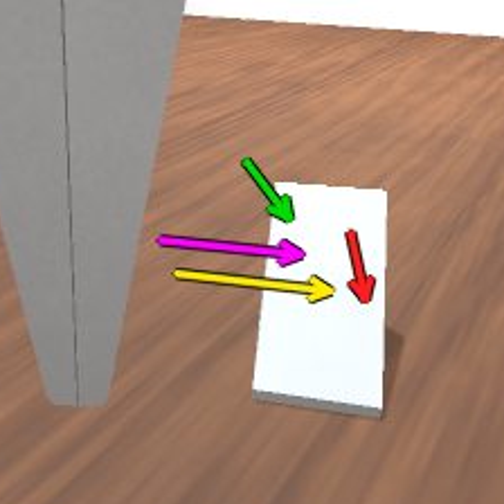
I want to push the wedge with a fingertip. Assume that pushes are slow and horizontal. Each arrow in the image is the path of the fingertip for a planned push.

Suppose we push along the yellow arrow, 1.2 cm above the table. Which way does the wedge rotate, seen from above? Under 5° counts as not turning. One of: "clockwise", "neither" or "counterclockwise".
clockwise
